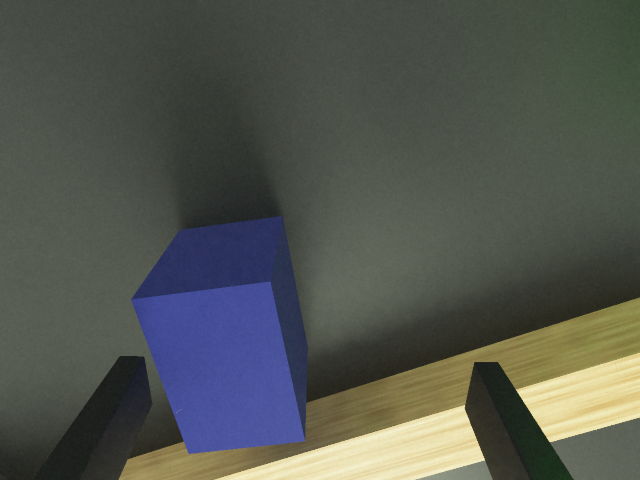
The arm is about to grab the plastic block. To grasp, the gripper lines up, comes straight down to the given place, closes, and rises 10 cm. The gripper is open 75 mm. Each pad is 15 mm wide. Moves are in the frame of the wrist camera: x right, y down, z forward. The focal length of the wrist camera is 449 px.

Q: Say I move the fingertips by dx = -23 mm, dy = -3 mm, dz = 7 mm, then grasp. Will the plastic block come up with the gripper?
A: Yes.

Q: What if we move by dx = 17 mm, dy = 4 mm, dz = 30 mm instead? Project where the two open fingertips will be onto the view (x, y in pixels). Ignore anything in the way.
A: (242, 363) and (491, 367)

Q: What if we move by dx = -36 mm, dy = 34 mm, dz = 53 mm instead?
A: (103, 431) and (317, 434)

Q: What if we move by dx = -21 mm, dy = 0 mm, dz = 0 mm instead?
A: (59, 381) and (381, 386)

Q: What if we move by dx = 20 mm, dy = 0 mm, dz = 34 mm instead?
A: (255, 346) and (497, 350)

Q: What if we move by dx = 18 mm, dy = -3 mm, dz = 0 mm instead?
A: (224, 369) and (544, 374)
